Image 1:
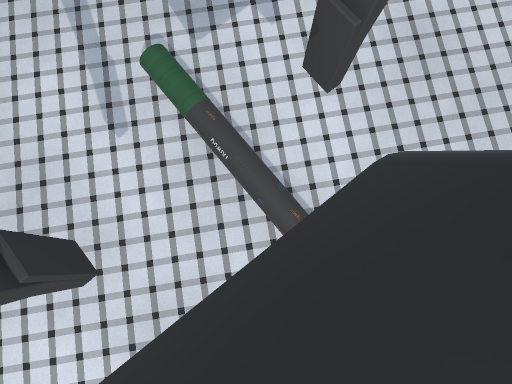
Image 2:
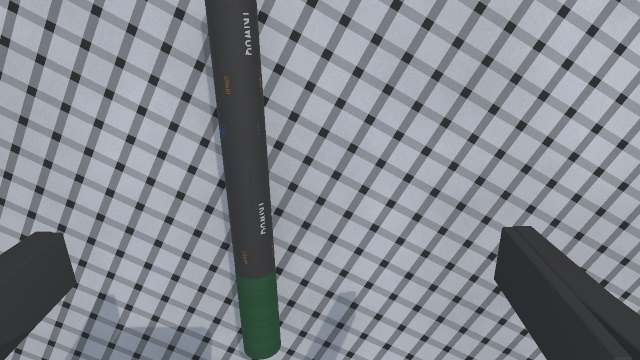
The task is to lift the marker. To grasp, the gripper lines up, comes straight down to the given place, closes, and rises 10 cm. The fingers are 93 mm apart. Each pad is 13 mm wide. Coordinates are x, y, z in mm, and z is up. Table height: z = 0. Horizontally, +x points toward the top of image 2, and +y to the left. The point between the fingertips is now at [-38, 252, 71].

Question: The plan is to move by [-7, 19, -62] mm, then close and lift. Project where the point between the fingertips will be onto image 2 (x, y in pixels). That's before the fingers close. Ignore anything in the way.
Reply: [247, 180]

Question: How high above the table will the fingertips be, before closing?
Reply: 8 mm

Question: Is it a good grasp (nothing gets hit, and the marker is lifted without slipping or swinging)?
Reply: Yes

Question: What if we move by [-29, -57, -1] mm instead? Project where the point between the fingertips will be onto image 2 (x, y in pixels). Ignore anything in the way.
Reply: [518, 355]

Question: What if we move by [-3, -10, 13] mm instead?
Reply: [328, 306]
